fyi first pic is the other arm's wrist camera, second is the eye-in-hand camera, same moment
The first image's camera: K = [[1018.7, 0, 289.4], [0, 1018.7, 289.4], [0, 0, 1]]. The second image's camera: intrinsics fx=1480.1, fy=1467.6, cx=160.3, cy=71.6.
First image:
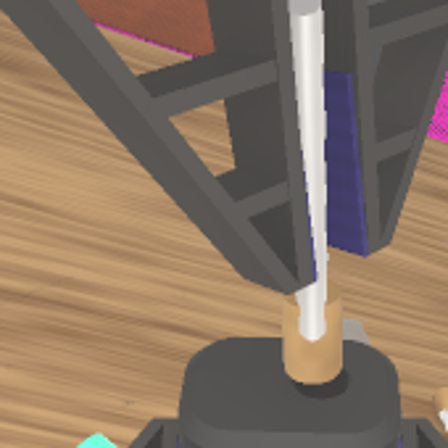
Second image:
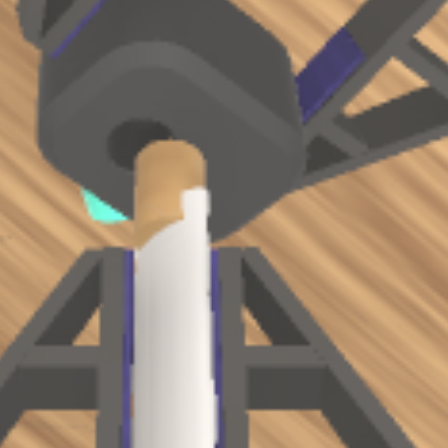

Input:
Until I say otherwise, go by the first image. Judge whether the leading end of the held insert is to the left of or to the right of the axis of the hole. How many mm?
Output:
0.9 mm left
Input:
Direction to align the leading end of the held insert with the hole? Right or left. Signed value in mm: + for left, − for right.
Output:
-0.9
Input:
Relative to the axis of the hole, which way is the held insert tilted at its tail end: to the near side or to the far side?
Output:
Far side
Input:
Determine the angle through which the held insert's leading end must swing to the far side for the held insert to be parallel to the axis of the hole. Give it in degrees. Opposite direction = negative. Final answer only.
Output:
5
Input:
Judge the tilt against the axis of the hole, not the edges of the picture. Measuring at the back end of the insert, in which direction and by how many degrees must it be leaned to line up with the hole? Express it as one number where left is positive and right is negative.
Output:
-3°
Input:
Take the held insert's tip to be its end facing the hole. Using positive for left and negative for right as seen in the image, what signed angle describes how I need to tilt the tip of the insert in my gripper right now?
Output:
3°
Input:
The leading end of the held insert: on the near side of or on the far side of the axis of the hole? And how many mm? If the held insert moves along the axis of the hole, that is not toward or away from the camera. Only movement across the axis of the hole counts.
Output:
2.7 mm to the near side
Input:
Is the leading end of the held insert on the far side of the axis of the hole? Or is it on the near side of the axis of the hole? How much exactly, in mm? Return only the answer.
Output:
2.7 mm to the near side
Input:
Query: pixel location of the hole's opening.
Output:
(321, 378)
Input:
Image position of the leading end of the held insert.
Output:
(313, 367)
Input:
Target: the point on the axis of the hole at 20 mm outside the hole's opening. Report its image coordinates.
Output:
(326, 227)
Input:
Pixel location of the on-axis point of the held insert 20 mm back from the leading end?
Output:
(308, 199)
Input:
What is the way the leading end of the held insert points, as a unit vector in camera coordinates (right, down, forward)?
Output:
[0.03, 0.85, 0.52]
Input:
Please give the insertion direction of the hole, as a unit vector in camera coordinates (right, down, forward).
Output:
[-0.01, 0.81, 0.59]
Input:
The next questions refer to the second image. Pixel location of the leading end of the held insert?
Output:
(169, 162)
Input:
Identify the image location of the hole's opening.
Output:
(141, 146)
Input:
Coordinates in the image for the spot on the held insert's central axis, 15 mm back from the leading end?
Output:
(171, 291)
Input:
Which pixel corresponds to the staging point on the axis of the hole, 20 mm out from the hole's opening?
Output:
(146, 302)
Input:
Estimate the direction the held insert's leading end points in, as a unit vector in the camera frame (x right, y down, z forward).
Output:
[0.00, -0.67, 0.74]
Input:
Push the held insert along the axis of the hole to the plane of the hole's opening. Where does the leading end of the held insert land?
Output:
(168, 135)
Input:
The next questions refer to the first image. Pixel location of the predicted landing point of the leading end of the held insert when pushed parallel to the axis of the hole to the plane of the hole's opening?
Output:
(312, 394)
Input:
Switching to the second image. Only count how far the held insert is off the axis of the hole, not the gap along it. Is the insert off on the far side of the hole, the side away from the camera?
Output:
No
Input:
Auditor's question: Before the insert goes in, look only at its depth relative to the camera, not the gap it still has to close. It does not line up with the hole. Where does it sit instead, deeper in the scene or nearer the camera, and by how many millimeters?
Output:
Nearer the camera, 1.2 mm
